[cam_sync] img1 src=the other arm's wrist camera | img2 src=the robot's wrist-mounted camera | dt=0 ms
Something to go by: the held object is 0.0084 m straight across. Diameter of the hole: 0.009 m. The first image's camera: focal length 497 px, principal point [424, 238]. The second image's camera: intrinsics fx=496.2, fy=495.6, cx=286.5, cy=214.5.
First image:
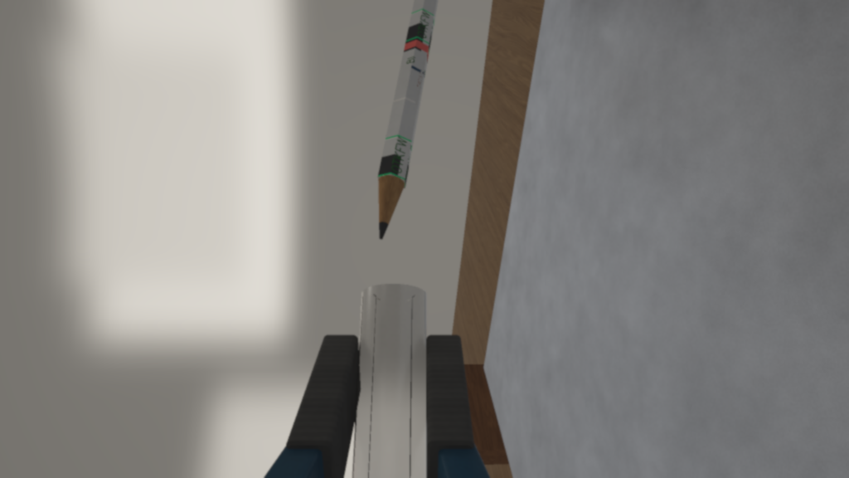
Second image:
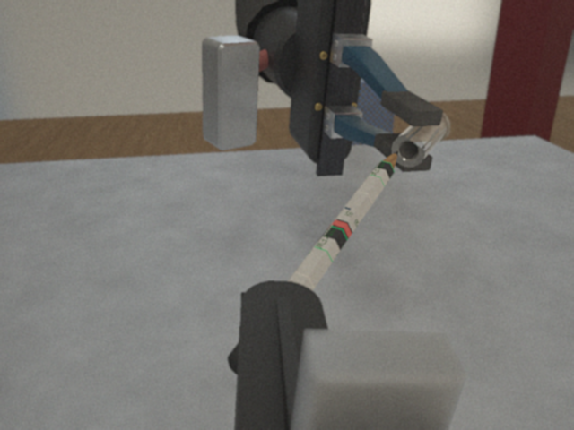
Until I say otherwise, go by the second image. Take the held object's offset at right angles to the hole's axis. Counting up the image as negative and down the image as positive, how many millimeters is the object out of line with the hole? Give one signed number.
-3.8 mm

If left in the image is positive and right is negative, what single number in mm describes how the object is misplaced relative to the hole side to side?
+0.8 mm

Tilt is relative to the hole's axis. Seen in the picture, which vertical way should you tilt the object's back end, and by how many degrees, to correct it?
Up, 8°

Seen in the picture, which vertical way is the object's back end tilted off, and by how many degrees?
Down, 8°

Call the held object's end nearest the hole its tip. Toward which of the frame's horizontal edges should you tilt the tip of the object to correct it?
Toward the bottom edge
